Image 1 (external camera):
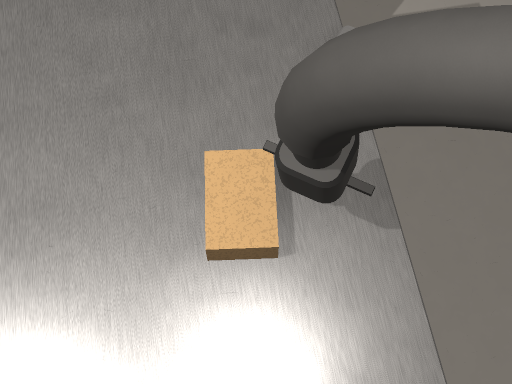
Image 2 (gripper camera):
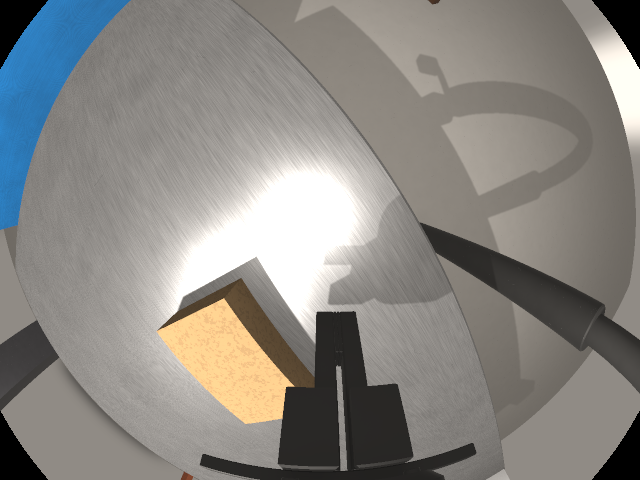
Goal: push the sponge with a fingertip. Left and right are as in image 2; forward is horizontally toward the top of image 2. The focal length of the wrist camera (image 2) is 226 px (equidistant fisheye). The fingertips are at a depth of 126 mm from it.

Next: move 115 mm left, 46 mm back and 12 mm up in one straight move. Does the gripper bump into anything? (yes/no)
yes

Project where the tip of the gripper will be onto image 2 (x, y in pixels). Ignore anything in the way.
(177, 367)
